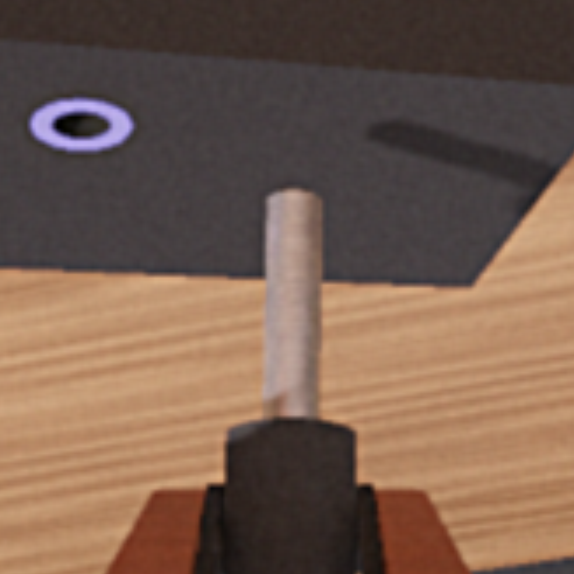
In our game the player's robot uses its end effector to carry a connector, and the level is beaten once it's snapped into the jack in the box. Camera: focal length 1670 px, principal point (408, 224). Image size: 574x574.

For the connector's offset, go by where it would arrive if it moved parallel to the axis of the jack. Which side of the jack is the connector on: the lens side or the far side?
the lens side

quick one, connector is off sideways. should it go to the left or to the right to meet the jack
to the left

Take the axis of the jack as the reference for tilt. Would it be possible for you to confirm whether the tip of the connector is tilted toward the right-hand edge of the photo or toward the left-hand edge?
It is tilted toward the right-hand edge.

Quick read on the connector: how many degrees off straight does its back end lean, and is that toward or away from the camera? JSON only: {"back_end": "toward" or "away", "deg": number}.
{"back_end": "away", "deg": 4}

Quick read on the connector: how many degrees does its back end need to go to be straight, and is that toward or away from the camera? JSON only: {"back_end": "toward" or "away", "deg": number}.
{"back_end": "toward", "deg": 4}

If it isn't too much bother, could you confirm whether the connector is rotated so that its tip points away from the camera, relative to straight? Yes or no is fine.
No
